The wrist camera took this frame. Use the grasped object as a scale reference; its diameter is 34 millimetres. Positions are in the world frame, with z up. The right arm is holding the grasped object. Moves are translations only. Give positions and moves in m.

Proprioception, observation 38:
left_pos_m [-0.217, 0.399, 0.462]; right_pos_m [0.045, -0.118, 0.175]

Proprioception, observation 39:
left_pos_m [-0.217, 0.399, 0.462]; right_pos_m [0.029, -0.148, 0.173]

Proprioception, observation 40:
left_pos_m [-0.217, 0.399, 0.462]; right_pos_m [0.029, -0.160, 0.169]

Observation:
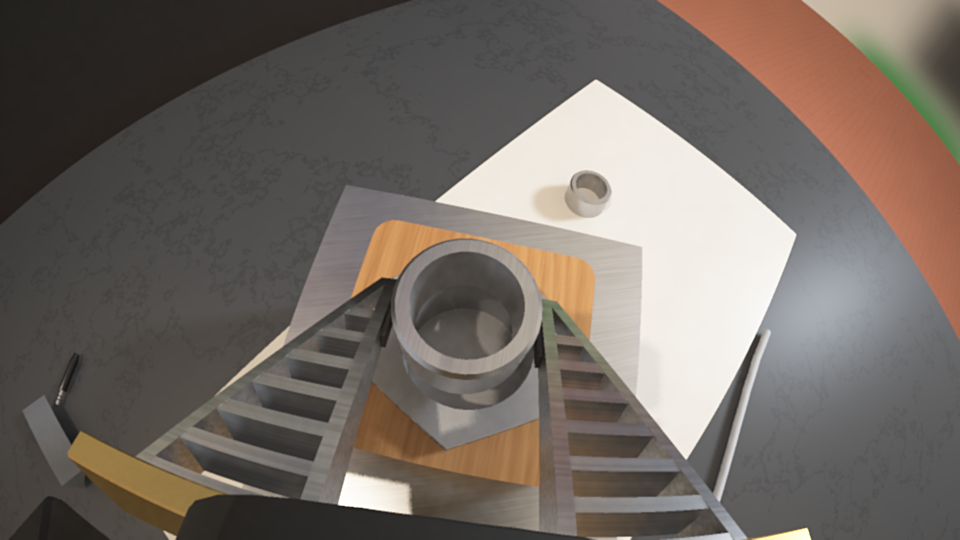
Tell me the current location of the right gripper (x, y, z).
[0.029, -0.160, 0.169]
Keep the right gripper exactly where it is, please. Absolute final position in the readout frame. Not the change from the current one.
[0.029, -0.160, 0.169]
